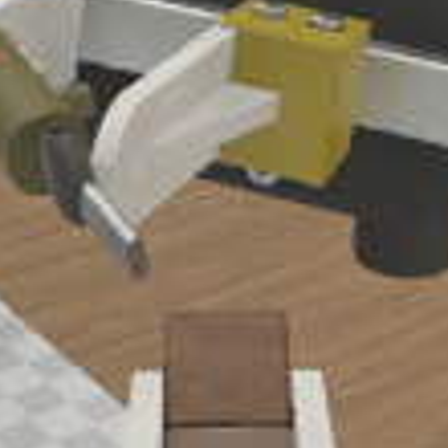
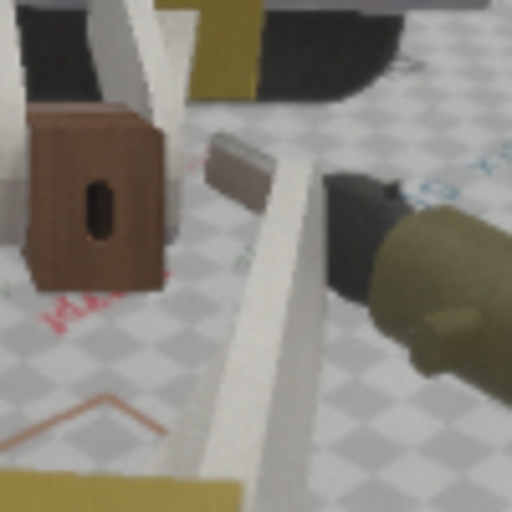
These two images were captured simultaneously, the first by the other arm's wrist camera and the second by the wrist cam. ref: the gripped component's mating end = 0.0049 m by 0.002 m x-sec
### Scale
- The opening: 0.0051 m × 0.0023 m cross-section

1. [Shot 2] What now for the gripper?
Tilt the gripped component's rear end 26° left and 14° toward the top of the picture, pivoting on its tip. Shift the gripped component 8.5 mm left and 5.3 mm toward the bottom of the picture. Then guide it straight in.
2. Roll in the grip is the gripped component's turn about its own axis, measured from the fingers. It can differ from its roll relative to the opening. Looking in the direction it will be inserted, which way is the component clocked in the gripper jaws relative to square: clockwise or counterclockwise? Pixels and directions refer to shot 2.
Clockwise
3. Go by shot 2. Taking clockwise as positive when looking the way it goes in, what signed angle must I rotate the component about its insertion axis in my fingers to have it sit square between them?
-13°
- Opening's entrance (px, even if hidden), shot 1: [226, 356]
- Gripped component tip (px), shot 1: [137, 259]
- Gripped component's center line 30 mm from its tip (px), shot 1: [31, 132]
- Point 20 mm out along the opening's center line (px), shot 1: [224, 205]
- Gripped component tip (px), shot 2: [215, 158]
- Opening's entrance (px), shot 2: [99, 211]
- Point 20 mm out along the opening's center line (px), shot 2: [132, 253]
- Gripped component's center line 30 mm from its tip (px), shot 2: [480, 303]
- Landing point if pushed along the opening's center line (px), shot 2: [198, 147]
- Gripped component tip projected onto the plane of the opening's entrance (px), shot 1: [134, 322]
